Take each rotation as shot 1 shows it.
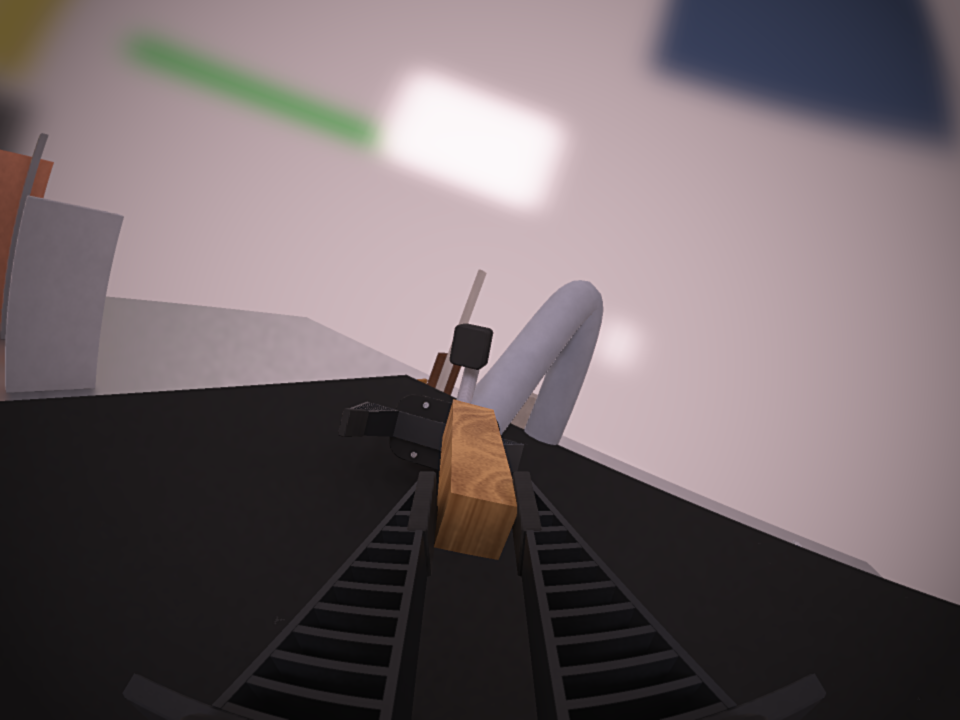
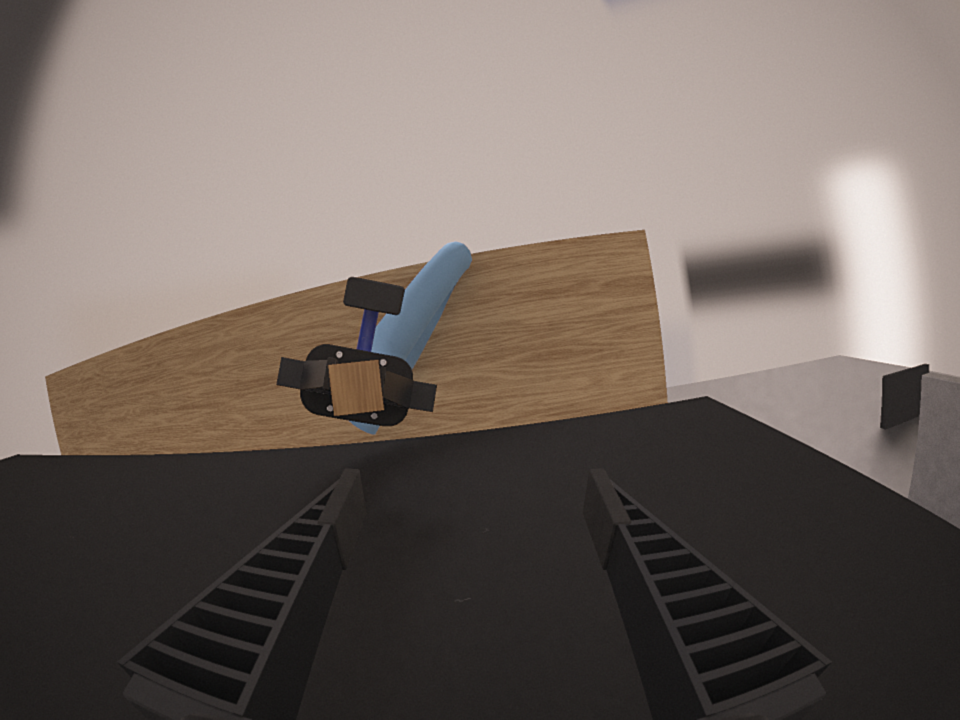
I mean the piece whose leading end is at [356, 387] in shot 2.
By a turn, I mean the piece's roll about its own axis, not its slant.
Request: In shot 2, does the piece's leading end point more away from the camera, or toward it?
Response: toward
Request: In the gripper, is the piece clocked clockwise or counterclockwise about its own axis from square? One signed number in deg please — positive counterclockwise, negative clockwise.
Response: -16
